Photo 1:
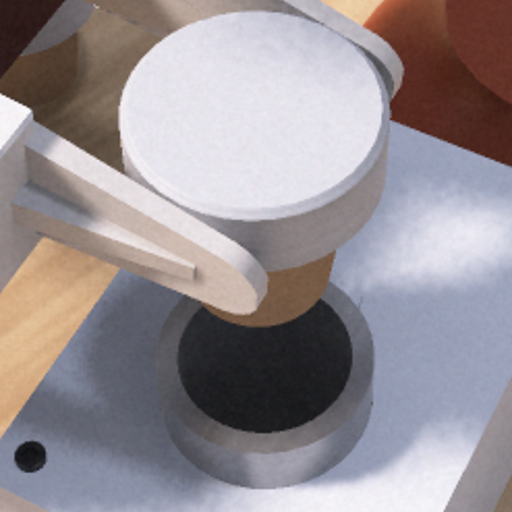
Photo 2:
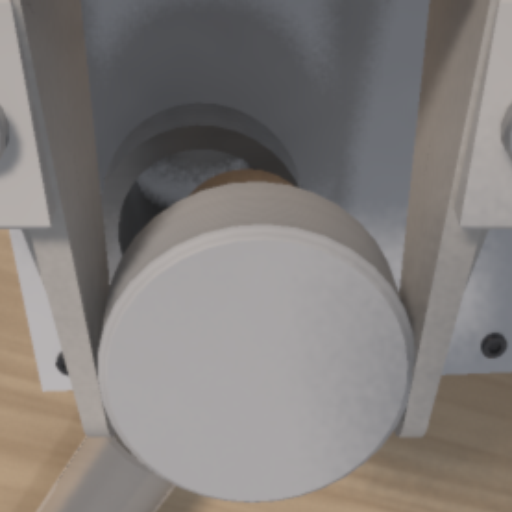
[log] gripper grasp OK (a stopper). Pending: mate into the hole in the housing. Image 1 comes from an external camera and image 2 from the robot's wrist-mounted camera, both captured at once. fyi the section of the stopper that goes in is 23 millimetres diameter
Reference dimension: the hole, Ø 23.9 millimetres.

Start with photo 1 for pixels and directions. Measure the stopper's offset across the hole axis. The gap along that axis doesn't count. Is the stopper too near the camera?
No
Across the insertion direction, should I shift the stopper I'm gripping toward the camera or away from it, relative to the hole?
I should shift it toward the camera.
